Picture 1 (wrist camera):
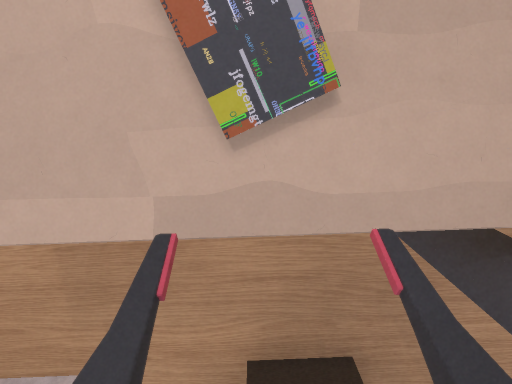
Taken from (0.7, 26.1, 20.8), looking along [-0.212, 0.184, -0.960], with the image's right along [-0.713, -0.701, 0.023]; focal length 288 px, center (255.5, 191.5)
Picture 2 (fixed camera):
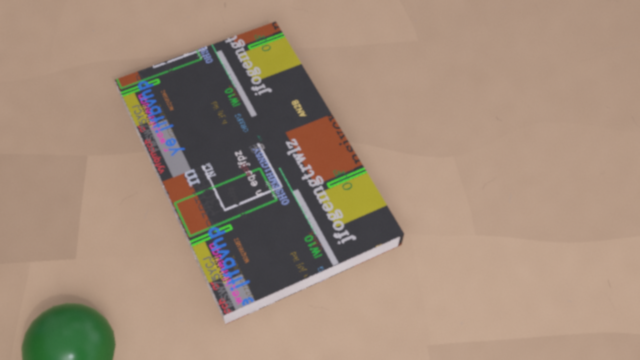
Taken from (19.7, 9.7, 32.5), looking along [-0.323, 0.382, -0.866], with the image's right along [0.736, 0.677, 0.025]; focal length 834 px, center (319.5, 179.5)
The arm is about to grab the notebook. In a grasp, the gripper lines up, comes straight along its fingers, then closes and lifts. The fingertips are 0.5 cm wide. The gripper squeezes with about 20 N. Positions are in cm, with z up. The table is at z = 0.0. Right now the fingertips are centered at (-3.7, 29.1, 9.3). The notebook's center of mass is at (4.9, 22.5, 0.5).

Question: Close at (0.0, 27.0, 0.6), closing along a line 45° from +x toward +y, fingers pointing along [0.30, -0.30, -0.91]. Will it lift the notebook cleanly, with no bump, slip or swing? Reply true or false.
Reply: false
